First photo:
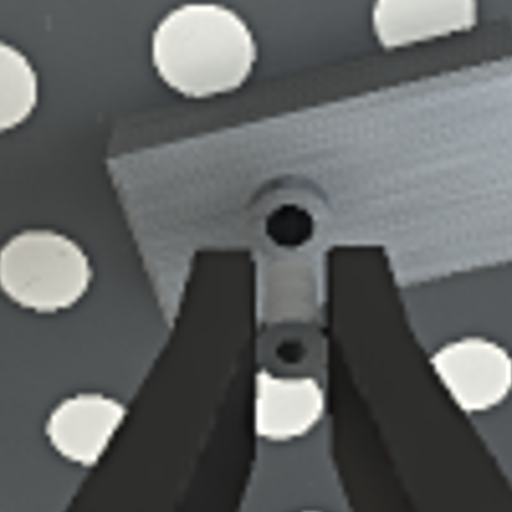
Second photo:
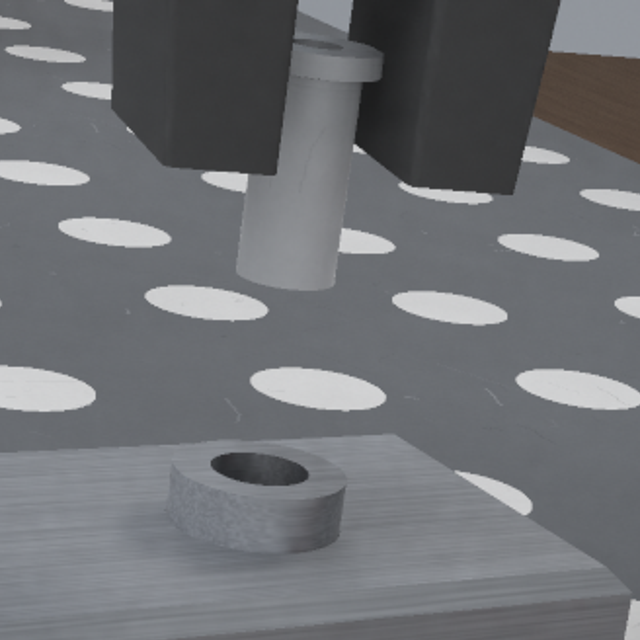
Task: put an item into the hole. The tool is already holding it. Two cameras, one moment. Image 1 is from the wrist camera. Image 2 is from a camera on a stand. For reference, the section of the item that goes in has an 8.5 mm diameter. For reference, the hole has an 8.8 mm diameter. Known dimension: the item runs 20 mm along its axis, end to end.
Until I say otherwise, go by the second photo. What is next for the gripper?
It's lined up and straight, so push it straight in.
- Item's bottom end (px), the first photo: x=290, y=279
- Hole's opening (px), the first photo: x=290, y=226
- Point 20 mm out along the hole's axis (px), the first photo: x=291, y=287
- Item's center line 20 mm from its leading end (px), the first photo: x=291, y=350
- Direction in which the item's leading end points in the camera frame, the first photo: [-0.02, -0.45, 0.89]
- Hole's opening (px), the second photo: x=259, y=468
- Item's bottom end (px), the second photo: x=285, y=276
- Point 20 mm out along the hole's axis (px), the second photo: x=288, y=250
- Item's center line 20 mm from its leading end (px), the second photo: x=316, y=46
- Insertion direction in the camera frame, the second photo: [-0.15, 0.94, 0.30]
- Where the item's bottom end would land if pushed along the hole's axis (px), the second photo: x=259, y=468
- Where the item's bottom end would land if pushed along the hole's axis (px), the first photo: x=290, y=226
